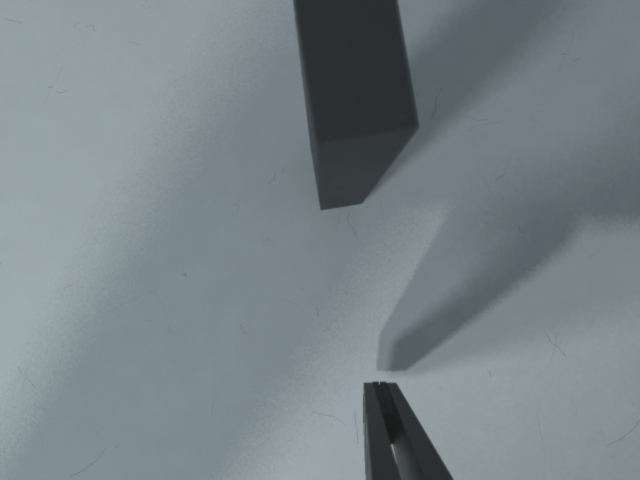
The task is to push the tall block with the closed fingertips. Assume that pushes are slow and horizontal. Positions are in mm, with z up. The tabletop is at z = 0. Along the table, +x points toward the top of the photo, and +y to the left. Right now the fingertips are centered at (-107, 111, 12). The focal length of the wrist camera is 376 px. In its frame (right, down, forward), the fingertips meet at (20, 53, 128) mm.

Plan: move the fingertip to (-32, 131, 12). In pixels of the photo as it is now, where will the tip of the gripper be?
(319, 179)

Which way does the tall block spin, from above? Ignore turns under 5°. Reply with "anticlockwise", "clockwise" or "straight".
clockwise

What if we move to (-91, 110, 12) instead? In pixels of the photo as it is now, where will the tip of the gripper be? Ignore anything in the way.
(382, 349)

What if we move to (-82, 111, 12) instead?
(378, 321)
